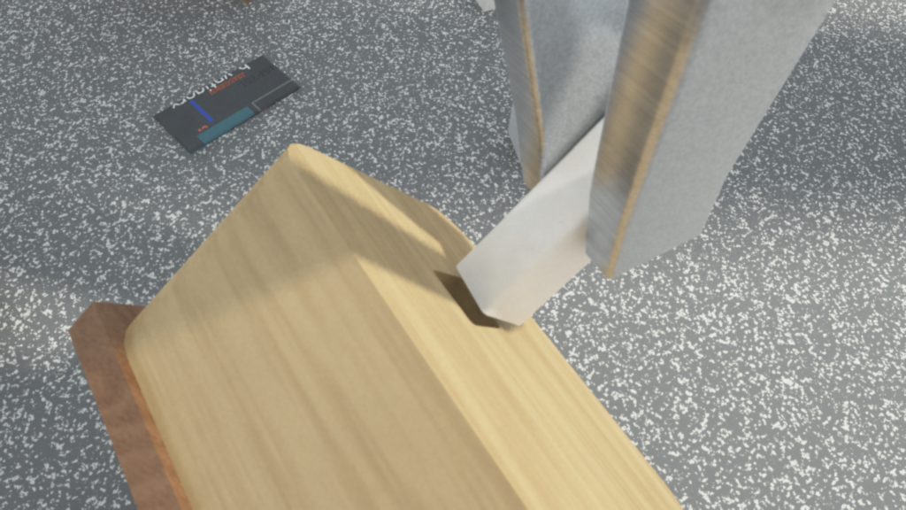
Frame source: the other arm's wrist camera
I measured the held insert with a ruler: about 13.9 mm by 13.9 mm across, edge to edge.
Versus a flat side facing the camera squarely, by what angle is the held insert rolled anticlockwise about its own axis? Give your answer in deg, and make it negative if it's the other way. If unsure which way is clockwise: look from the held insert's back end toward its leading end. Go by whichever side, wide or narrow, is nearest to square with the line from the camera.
-34.0
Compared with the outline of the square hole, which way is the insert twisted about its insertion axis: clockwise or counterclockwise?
It's twisted clockwise.
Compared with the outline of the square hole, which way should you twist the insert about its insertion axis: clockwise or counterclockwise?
Twist it counterclockwise.
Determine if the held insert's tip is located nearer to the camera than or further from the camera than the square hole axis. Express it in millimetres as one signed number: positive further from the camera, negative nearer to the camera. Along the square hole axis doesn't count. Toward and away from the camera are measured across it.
+7
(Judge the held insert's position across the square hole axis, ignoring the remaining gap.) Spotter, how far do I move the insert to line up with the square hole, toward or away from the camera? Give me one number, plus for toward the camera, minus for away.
+7 mm
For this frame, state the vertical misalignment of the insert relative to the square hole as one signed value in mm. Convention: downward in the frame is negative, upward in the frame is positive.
-2 mm
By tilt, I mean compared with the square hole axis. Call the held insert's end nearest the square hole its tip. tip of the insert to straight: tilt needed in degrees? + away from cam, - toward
-5.9°
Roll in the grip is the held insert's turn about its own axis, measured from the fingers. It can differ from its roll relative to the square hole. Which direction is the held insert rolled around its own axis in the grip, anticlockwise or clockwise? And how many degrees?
0.1° clockwise
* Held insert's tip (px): (488,295)
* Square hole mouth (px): (467,299)
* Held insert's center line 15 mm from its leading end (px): (538,247)
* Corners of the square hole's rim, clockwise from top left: (431,269), (462,277), (501,329), (473,325)
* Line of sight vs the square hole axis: 74.7°
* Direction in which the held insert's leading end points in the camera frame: [-0.66, 0.67, 0.33]
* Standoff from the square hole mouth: 2 mm
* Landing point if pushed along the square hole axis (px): (481,302)
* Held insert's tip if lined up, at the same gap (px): (475,292)
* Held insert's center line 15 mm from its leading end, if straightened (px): (540,247)
